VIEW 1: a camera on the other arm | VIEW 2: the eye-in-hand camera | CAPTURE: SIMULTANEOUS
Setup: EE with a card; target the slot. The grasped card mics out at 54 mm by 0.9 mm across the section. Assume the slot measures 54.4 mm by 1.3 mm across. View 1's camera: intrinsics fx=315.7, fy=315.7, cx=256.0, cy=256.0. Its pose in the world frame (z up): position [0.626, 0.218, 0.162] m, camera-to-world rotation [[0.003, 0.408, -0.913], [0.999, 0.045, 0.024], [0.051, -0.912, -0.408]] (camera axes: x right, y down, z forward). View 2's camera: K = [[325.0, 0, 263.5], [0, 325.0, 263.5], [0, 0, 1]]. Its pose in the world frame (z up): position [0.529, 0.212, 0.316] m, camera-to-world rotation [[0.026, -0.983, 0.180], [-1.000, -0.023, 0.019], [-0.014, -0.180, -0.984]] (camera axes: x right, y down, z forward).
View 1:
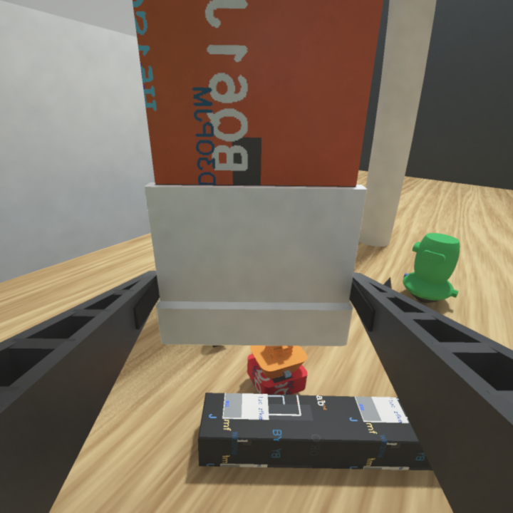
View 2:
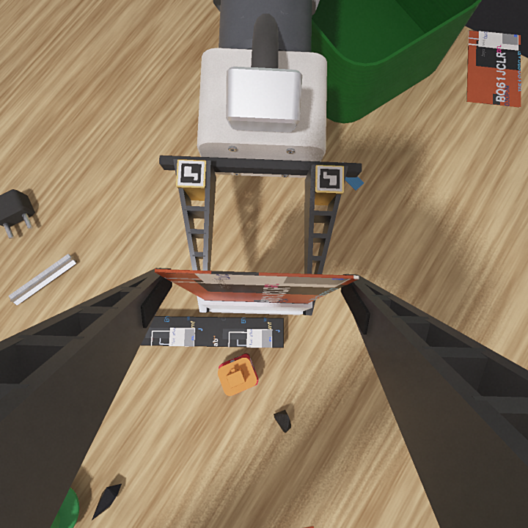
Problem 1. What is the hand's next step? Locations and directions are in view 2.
It's lined up and straight, so push it straight in.
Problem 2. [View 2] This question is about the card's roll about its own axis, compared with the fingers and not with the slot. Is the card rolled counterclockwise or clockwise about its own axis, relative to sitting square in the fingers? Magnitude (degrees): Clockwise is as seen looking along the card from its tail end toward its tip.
0 deg
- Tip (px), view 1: (255, 185)
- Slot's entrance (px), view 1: (255, 185)
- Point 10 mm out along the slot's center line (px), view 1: (256, 146)
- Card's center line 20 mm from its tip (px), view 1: (256, 102)
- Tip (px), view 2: (256, 301)
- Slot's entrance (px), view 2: (256, 301)
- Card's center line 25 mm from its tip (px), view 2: (256, 296)
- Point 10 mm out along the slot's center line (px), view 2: (256, 299)
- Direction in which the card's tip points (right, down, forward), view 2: [-0.03, 0.20, 0.98]
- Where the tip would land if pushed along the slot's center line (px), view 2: (256, 301)
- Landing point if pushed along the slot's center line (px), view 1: (255, 185)
